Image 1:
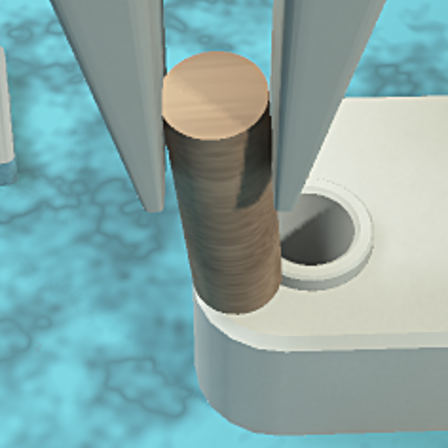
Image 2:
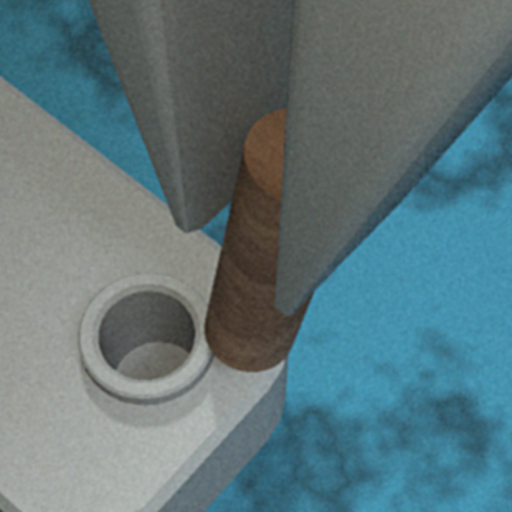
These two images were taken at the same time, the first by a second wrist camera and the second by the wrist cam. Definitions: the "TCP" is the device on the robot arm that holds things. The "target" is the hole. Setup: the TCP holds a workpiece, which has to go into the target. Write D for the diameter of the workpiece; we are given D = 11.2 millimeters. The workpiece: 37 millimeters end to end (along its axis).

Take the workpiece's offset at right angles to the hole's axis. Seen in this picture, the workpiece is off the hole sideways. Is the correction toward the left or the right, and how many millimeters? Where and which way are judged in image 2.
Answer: Toward the left, 12.5 mm
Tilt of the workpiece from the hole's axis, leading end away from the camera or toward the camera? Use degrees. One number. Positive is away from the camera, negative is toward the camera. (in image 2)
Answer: -2
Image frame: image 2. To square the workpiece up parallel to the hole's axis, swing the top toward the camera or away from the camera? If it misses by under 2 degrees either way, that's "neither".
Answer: neither
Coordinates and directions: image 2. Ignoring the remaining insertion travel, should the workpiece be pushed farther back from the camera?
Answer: Yes.
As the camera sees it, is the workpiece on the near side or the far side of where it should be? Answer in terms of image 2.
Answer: the near side
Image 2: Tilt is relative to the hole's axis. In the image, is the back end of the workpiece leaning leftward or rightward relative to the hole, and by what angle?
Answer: Rightward, 8°
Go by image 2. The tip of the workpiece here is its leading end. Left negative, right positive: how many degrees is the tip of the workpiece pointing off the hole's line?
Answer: -8°
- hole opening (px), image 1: (309, 225)
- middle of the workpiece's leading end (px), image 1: (237, 273)
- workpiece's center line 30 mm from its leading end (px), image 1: (218, 134)
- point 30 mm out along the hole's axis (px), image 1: (322, 57)
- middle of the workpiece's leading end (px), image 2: (249, 330)
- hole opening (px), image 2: (146, 332)
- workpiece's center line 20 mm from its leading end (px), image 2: (275, 248)
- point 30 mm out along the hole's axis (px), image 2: (118, 211)
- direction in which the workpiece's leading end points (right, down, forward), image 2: [-0.15, 0.45, 0.88]
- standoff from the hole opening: 1.0 mm
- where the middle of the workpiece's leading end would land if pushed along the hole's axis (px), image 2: (249, 333)
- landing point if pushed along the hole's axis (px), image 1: (237, 278)
